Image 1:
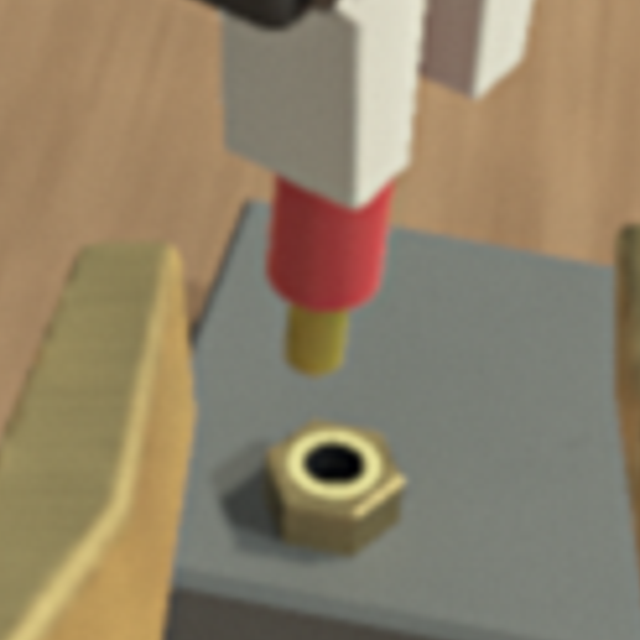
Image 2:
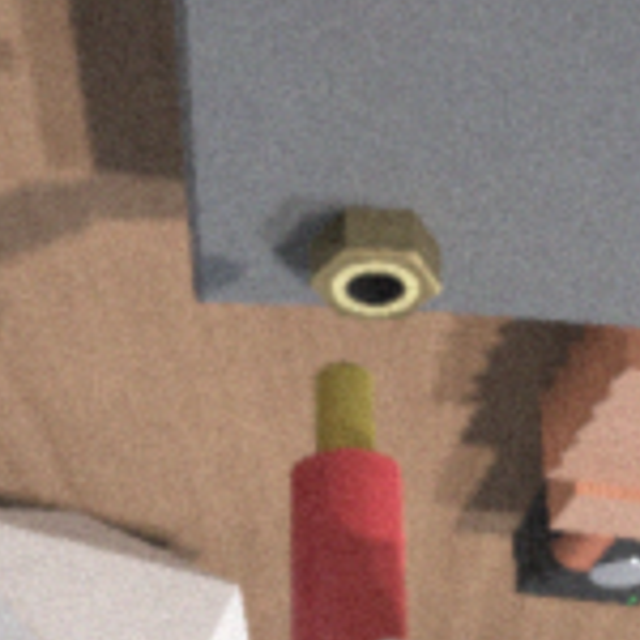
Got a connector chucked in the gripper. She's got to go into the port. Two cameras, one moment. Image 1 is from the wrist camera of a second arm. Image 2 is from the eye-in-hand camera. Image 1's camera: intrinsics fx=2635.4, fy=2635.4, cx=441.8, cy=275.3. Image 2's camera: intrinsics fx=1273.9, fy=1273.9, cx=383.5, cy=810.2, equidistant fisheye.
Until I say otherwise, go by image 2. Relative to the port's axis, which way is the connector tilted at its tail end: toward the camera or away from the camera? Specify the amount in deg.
away, 1.7°
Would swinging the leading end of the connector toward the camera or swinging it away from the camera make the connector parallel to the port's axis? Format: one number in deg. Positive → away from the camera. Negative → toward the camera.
1.7
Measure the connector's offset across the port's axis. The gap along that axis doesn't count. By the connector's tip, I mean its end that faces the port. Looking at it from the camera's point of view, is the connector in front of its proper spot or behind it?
front
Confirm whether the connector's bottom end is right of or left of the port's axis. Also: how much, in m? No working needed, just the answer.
left, 0.0030 m
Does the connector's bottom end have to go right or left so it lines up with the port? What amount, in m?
right, 0.0030 m
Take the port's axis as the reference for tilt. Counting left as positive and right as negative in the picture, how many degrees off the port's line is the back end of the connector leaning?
-1.7°
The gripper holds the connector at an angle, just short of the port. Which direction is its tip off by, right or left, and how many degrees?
Left, 1.7 degrees
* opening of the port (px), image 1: [334, 464]
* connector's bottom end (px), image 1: [312, 361]
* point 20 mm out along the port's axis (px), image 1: [349, 302]
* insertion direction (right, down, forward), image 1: [-0.09, 0.76, 0.65]
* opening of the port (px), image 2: [375, 288]
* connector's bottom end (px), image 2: [343, 372]
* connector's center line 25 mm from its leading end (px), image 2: [348, 618]
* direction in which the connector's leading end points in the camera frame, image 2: [-0.03, -0.98, 0.21]
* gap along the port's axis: 0.0111 m
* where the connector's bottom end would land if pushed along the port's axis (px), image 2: [345, 280]
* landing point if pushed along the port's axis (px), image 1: [305, 449]
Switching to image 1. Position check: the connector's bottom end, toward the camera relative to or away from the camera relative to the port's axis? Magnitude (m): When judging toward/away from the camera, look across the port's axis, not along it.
away, 0.0017 m
